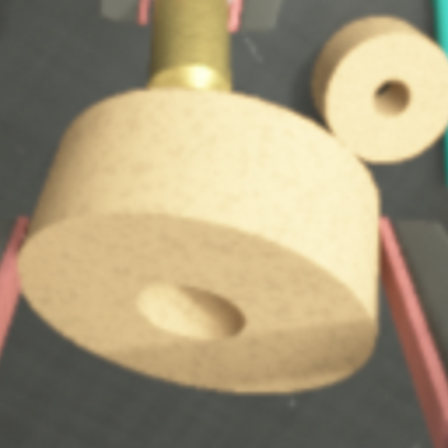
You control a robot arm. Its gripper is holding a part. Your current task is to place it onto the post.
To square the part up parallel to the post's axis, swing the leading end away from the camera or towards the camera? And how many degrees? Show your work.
Leading end at (214, 190)
10 mm back along its center line: (201, 260)
If it were straight, that would be at (215, 262)
The difference has a component of 0.1 px towards the camera
At about 3.89 px/mm, that's 0.1 / 3.89 = 0.0 mm
Its back end leans asin(0.0 / 10) = 0° that way
=> 0°

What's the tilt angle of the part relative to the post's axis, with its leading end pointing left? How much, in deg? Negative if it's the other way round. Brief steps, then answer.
Leading end at (214, 190)
10 mm back along its center line: (201, 260)
If it were straight, that would be at (215, 262)
The difference has a component of 14.1 px left
At about 7.89 px/mm, that's 14.1 / 7.89 = 1.8 mm
Its back end leans asin(1.8 / 10) = 10° that way, so its leading end points right
=> -10

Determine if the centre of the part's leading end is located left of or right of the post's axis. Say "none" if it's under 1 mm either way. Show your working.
Leading end at (214, 190), post at (188, 104)
Gap along the axis ≈ 14.3 mm
Pushed straight on, it lands at (214, 103)
Its miss has a component of 25.8 px right
Scale that way ≈ 6.67 px/mm
Offset = 25.8 / 6.67 = 3.9 mm
=> Right

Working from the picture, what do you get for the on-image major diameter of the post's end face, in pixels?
57 px

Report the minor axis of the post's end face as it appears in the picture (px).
35 px

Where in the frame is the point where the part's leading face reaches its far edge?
(212, 268)

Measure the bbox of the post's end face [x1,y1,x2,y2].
[160, 86, 217, 121]

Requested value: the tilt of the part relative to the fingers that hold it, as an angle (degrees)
29°

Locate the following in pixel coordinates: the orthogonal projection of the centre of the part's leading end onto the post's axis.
(186, 191)
